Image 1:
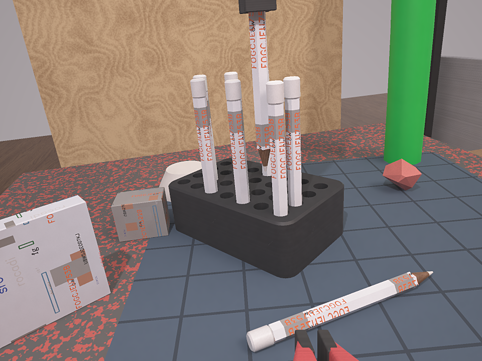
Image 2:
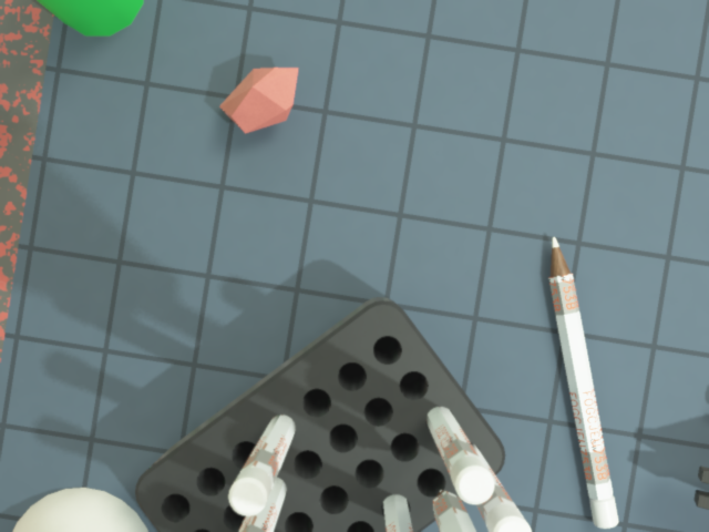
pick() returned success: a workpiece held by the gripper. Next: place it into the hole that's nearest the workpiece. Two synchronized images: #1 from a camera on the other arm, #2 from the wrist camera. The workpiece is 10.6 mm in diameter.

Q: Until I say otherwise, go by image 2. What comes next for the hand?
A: Move the workpiece 2 mm left and 4 mm away from the camera. Then guide it straight in.
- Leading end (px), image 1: (265, 171)
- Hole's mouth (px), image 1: (261, 206)
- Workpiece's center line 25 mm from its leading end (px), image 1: (263, 136)
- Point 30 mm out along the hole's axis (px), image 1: (258, 167)
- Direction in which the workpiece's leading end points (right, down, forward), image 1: [0.07, 0.92, 0.38]
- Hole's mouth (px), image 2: (431, 482)
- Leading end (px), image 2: (441, 491)
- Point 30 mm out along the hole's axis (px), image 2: (439, 507)
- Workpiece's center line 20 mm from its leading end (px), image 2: (448, 509)
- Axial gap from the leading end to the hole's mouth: 27 mm
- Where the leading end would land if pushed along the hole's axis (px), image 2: (433, 471)
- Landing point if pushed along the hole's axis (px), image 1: (267, 205)
